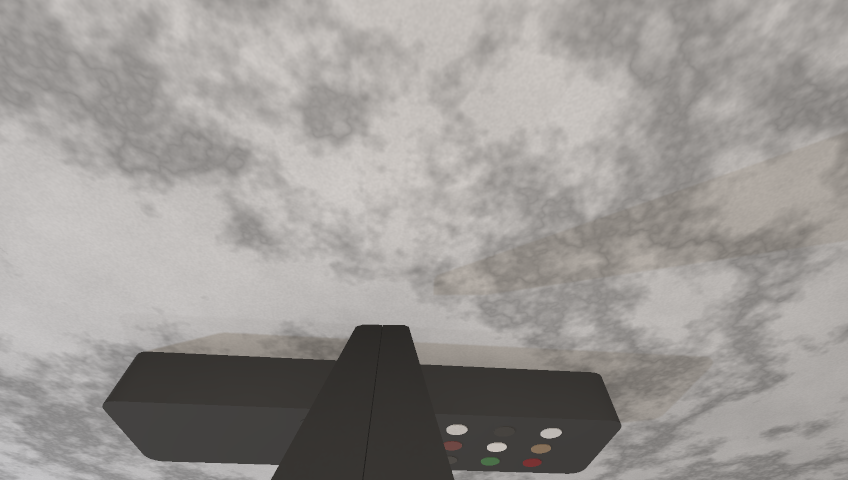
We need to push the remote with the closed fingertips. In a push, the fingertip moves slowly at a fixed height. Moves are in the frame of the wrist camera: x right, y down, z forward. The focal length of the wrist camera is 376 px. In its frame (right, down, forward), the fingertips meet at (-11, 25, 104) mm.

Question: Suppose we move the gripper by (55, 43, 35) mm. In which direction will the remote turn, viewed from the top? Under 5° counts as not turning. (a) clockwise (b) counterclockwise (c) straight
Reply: a
